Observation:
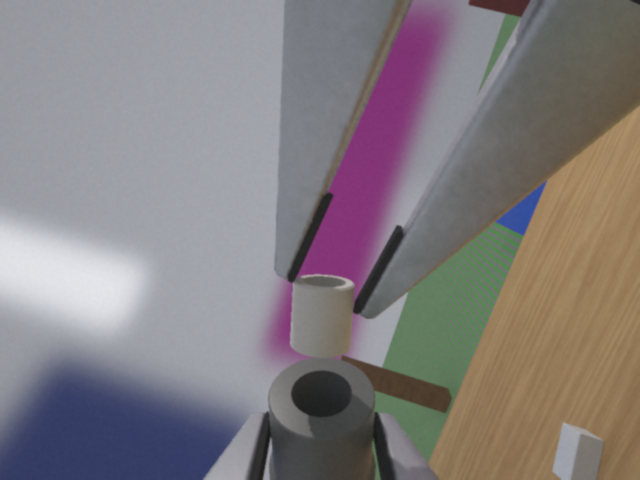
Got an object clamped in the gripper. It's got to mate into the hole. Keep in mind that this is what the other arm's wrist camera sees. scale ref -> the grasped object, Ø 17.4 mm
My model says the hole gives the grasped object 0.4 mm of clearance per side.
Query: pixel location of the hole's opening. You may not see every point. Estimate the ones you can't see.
[321, 391]

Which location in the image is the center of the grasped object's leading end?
[320, 344]

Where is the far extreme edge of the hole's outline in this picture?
[321, 370]

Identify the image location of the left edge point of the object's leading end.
[290, 342]

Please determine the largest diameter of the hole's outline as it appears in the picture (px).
61 px

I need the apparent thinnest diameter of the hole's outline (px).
47 px

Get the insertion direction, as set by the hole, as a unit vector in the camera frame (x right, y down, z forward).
[0.01, 0.93, 0.36]

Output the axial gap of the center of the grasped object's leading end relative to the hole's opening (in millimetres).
15.2 mm

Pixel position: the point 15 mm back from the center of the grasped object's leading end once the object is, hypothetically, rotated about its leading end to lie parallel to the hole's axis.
[319, 298]

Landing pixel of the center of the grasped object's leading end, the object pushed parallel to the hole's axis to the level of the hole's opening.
[320, 385]

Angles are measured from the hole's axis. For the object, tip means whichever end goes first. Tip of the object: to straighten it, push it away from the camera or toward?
Away

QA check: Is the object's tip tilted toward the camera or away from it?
The tip is tilted 14.0° toward the camera.

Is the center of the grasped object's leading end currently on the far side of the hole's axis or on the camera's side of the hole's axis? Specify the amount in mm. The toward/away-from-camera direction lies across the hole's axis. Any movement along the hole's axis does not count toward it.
far side, 2.6 mm

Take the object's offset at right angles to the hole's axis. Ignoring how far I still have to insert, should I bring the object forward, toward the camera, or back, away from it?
I should bring it forward.

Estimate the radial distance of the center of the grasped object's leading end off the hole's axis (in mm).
2.6 mm
